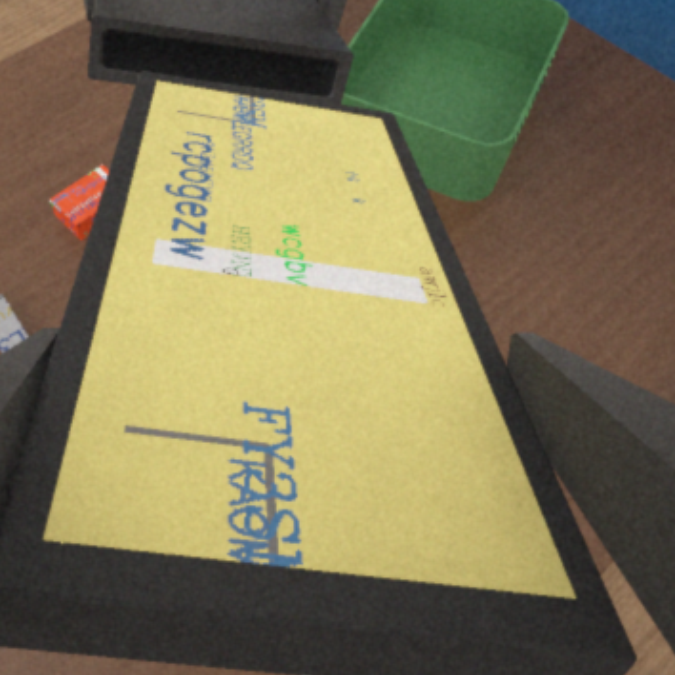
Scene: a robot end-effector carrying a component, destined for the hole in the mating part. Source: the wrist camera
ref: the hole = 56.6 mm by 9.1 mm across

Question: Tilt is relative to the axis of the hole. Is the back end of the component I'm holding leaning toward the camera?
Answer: Yes.
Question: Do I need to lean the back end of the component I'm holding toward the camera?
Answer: No.
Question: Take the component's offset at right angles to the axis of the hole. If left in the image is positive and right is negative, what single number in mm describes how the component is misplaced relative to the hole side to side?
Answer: -6.6 mm
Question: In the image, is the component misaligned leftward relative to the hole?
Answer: No
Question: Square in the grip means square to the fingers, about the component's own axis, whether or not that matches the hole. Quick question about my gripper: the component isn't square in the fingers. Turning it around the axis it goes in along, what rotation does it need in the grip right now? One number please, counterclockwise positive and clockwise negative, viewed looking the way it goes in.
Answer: 9°
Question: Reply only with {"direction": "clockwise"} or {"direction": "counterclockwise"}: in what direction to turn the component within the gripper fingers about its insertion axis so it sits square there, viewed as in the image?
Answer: {"direction": "counterclockwise"}
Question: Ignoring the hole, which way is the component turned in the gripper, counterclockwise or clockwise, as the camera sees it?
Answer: It's turned clockwise in the gripper.
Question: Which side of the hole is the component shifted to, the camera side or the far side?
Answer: The far side, 3.8 mm.
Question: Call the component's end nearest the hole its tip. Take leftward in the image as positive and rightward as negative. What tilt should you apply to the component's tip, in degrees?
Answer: 6°
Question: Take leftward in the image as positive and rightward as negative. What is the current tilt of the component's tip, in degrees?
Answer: -6°
